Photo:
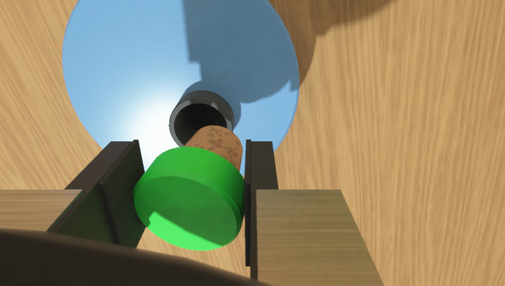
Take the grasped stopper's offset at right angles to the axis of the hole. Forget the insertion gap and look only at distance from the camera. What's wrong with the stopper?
Too close to the camera.
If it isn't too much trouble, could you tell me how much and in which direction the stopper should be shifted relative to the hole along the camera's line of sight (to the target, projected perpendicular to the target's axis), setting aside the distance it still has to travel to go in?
4 mm away from the camera
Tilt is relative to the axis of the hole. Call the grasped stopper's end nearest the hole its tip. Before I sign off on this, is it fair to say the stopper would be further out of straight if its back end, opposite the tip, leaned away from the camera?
Yes
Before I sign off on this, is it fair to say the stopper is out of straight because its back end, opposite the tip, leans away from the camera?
Yes
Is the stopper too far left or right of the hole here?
right
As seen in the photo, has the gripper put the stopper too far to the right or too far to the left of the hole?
It has put it too far to the right.
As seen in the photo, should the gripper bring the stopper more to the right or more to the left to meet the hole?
It should bring it more to the left.
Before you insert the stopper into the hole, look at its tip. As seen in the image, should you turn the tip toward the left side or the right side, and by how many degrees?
The left side, 7 degrees
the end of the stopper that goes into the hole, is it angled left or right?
right
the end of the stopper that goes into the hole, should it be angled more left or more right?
left
